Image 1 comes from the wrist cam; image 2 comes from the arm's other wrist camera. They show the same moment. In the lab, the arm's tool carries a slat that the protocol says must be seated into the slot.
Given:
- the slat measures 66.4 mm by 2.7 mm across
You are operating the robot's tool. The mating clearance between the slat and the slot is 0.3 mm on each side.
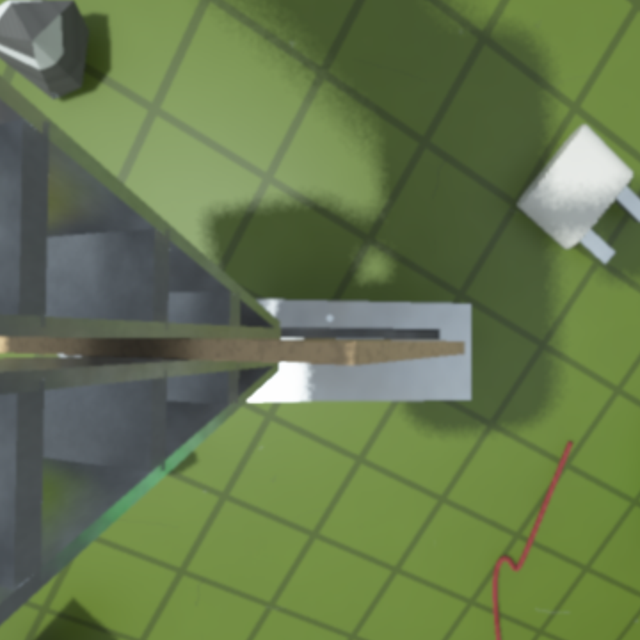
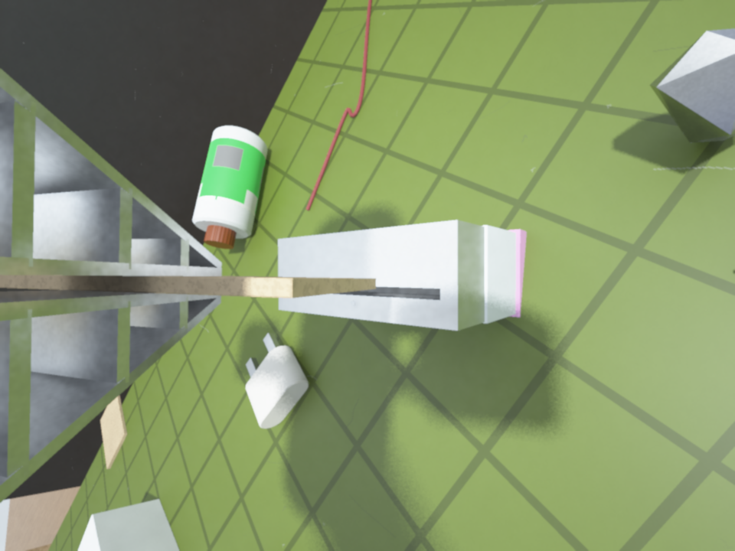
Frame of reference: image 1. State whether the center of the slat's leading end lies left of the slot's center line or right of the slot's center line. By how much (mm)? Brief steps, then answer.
Leading end at (327, 344), slot at (329, 333)
Gap along the axis ≈ 31.6 mm
Pushed straight in, it lands at (348, 346)
Its miss has a component of 18.4 px right
Scale that way ≈ 3.37 px/mm
Offset = 18.4 / 3.37 = 5.5 mm
So: 5.5 mm right
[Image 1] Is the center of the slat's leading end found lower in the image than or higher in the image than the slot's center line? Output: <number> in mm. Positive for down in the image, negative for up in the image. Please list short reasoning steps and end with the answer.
Leading end at (327, 344), slot at (329, 333)
Gap along the axis ≈ 31.6 mm
Pushed straight in, it lands at (348, 346)
Its miss has a component of 13.3 px down in the image
Scale that way ≈ 3.28 px/mm
Offset = 13.3 / 3.28 = 4.1 mm
So: 4.1
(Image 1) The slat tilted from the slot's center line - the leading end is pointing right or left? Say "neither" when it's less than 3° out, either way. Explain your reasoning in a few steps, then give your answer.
Leading end at (327, 344)
30 mm back along its center line: (219, 346)
If it were straight, that would be at (291, 342)
The difference has a component of 76.8 px left
At about 6.45 px/mm, that's 76.8 / 6.45 = 11.9 mm
Its tail end leans asin(11.9 / 30) = 23° that way, so its leading end points right
So: right
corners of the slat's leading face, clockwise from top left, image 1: (215, 337), (464, 341), (464, 354), (214, 347)
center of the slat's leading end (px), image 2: (264, 281)
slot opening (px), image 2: (353, 290)
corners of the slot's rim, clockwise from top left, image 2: (292, 283), (440, 288), (440, 300), (293, 291)
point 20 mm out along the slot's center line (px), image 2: (308, 293)
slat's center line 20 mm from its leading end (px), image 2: (214, 281)
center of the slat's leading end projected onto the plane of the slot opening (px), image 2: (341, 278)
